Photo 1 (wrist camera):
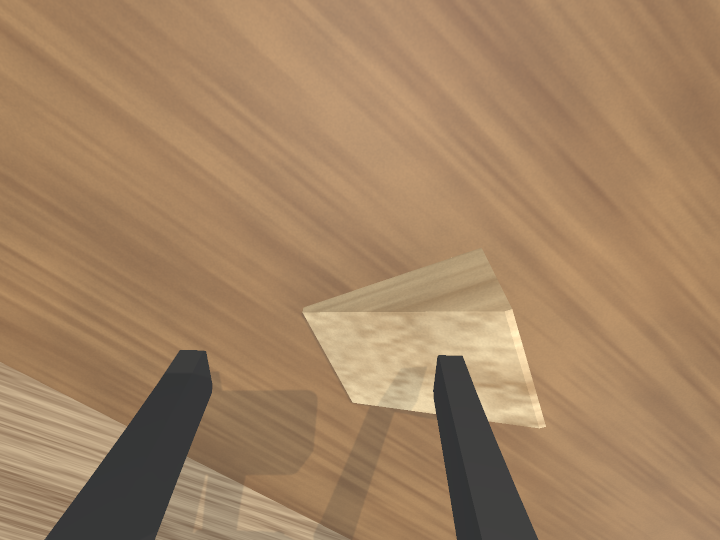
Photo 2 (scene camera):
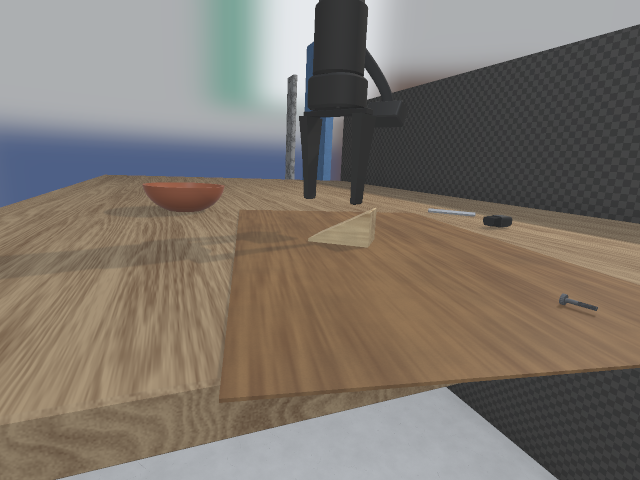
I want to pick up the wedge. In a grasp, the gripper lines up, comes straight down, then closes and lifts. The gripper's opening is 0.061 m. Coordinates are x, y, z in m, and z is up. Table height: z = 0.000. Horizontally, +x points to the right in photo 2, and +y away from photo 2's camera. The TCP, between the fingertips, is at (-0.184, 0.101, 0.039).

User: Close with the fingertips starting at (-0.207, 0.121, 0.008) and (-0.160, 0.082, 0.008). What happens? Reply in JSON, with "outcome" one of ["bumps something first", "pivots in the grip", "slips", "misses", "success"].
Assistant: {"outcome": "bumps something first"}
